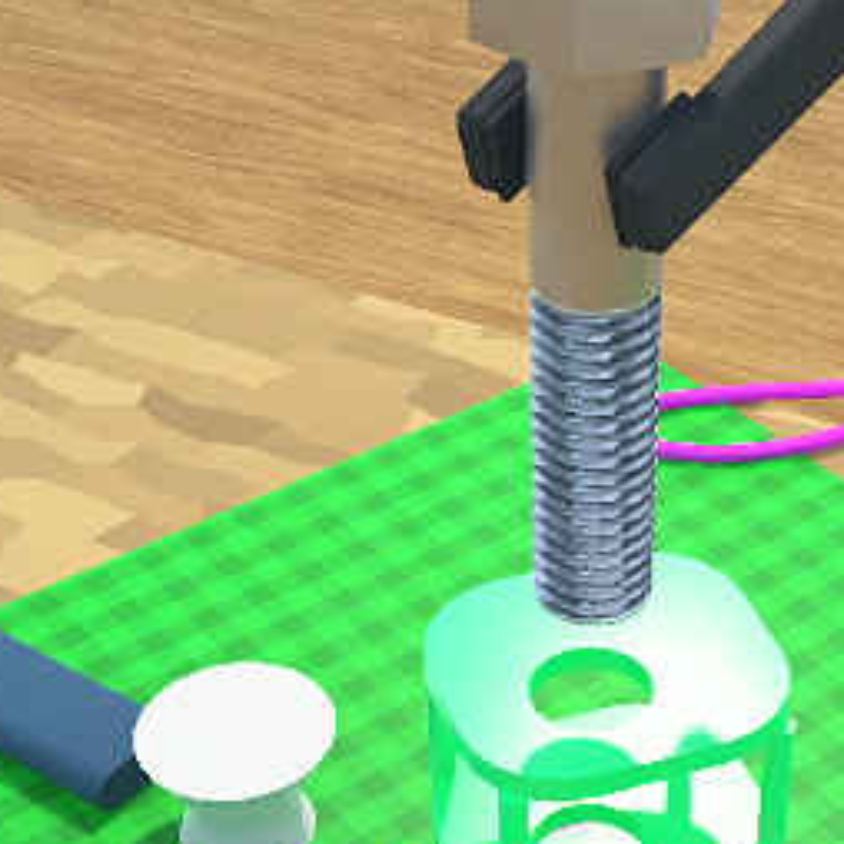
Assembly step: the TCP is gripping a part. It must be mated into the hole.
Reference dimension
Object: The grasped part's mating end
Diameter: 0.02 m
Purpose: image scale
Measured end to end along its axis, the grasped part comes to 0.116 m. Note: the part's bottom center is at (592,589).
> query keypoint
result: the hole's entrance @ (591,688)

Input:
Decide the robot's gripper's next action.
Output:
It's lined up and straight, so guide it straight in.
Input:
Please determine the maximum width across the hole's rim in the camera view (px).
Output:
126
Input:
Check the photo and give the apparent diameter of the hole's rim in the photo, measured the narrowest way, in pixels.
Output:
85
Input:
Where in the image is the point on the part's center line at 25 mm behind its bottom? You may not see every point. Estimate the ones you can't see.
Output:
(593,464)
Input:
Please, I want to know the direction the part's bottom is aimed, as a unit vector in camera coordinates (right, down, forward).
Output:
[-0.01, 0.81, 0.58]
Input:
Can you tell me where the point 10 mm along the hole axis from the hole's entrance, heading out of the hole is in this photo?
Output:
(591,643)
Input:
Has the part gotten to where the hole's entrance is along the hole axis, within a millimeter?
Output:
No
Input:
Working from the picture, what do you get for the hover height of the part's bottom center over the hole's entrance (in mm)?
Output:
21.5
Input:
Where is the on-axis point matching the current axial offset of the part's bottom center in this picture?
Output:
(592,589)
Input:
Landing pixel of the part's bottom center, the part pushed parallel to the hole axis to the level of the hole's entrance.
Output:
(591,688)
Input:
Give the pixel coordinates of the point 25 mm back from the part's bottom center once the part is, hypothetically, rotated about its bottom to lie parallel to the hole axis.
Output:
(594,464)
